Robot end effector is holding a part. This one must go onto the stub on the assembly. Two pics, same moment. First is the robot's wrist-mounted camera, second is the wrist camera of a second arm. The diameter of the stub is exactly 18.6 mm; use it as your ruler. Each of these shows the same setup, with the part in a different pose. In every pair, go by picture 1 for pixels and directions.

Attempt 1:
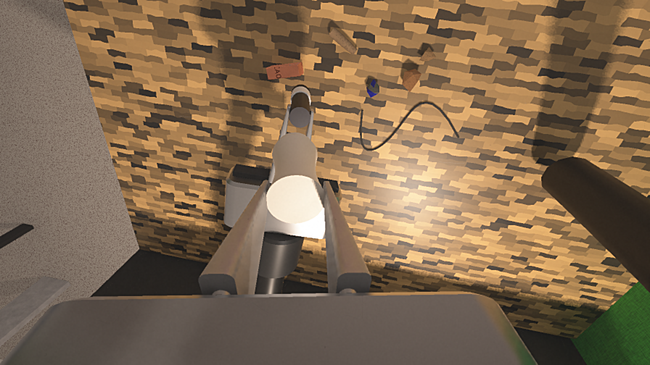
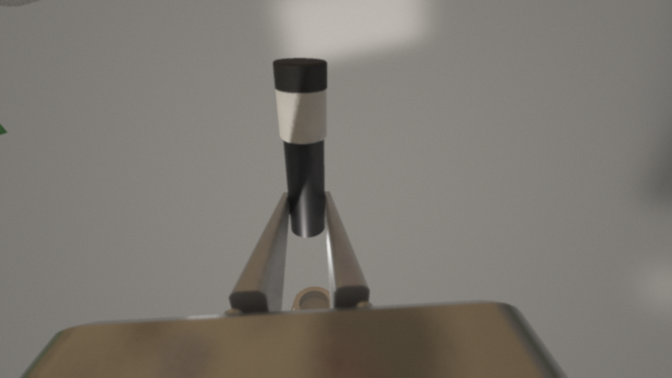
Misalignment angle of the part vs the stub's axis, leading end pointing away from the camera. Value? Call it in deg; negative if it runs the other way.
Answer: 0

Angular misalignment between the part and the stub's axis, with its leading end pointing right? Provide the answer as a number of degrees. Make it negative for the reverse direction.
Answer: -2

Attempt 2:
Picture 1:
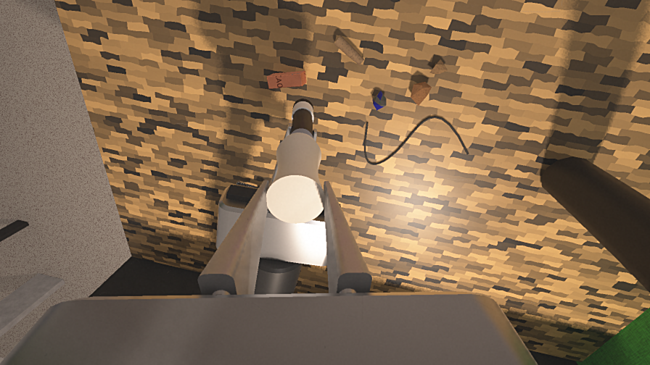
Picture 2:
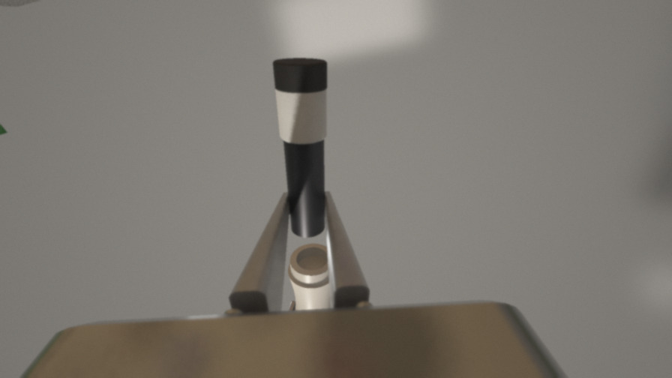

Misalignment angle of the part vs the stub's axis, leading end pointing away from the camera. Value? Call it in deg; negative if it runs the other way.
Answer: 0

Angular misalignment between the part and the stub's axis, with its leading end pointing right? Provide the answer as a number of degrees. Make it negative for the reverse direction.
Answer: 0

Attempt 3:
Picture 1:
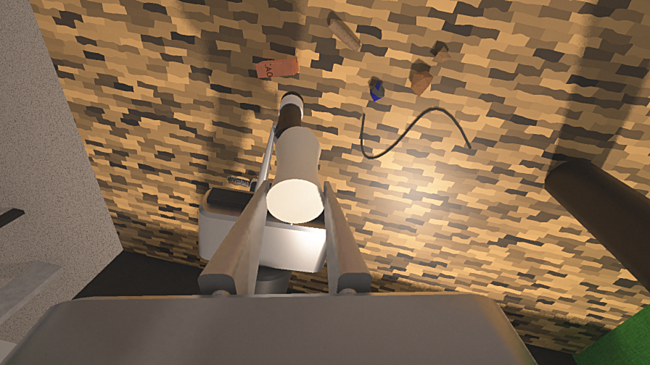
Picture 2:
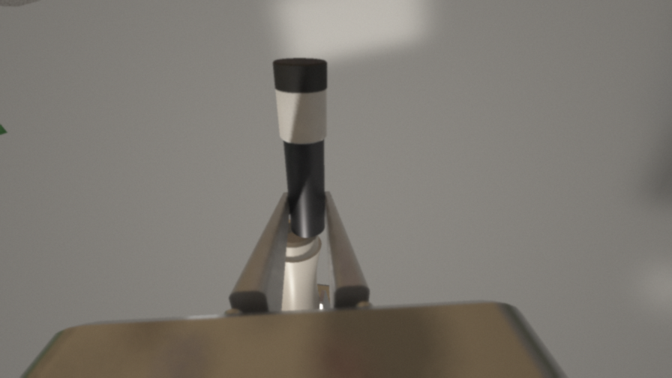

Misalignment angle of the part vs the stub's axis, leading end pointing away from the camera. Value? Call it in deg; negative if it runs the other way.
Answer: -3

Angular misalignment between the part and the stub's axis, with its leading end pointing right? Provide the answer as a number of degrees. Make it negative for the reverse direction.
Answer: -1

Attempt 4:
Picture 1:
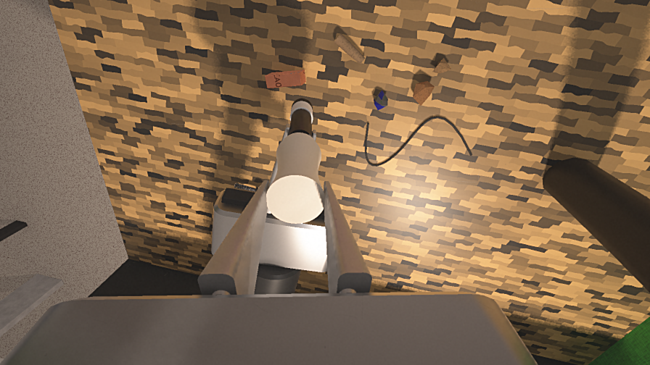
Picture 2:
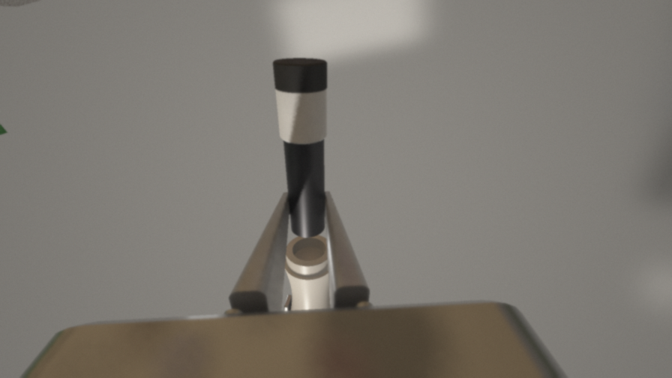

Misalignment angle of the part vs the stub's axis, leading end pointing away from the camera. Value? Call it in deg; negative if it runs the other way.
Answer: 0

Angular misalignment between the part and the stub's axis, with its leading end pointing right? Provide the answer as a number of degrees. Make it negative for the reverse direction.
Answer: 0
